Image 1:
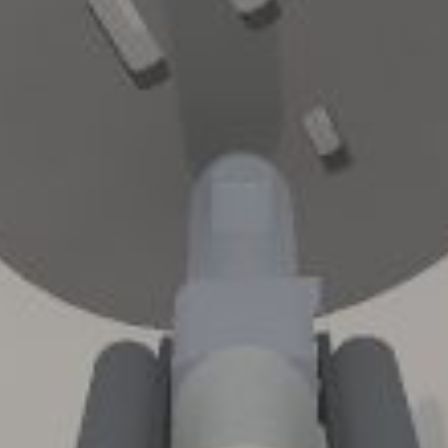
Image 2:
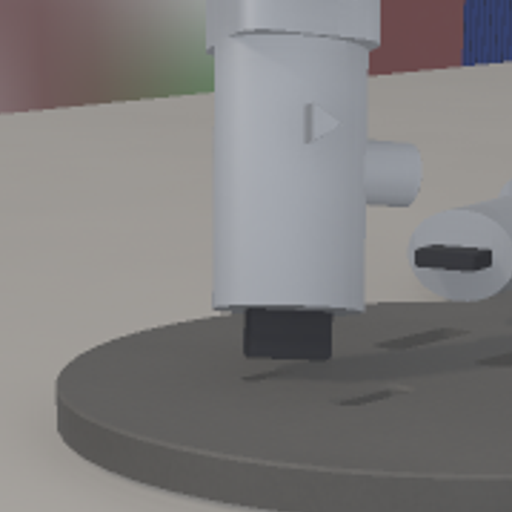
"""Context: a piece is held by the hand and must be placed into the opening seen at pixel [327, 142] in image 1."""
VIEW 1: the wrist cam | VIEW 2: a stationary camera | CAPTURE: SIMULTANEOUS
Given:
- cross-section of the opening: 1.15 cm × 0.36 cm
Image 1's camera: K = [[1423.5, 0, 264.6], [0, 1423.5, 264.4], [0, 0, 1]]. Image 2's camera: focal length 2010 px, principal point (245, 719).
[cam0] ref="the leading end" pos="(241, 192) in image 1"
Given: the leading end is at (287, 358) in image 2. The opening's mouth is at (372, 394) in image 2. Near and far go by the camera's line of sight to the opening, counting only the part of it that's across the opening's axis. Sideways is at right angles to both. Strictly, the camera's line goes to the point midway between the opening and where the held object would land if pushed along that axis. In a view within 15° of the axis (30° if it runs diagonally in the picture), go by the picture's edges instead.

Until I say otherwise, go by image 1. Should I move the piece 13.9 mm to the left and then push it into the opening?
Not yet. That move goes the wrong way. Tilt the piece's rear end 10 degrees to the right and 12 degrees away from the viewer, pivoting on its leading end. Turn it 25 degrees anticlockwise, as seen from its rear end. Move the piece 13.9 mm to the right. Then guide it straight in.
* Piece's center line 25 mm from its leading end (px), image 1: (242, 292)
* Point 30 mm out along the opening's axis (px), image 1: (399, 275)
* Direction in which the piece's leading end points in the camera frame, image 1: [-0.02, -0.54, 0.84]
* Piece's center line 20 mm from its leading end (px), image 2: (290, 184)
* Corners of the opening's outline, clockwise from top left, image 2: (327, 401), (392, 384), (416, 388), (351, 405)
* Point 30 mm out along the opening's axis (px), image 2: (377, 120)
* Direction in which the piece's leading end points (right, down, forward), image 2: [-0.01, 0.99, 0.11]
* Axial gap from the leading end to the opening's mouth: 2.1 mm
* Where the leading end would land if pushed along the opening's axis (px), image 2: (287, 376)
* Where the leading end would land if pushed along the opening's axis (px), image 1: (237, 184)
